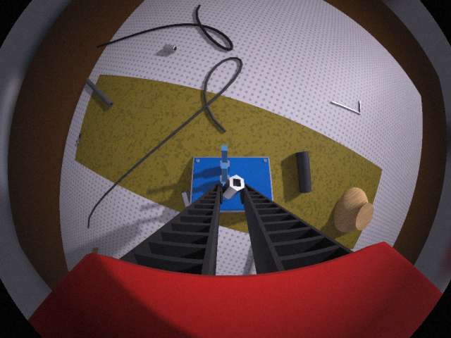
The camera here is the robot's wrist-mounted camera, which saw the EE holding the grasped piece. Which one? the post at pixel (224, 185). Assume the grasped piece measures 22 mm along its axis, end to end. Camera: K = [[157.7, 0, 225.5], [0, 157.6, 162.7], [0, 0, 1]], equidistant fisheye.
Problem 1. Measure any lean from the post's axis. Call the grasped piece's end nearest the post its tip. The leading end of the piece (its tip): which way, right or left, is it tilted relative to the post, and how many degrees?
Left, 18°
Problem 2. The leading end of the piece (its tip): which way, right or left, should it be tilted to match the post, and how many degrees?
Right, 18°
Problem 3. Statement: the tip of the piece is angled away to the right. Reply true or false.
false
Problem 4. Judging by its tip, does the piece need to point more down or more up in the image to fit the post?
up
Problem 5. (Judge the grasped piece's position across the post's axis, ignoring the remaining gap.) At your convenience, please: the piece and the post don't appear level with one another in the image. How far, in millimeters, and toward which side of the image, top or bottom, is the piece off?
Toward the bottom, 7 mm
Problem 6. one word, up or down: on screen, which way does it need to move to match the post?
up
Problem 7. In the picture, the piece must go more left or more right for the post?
More left
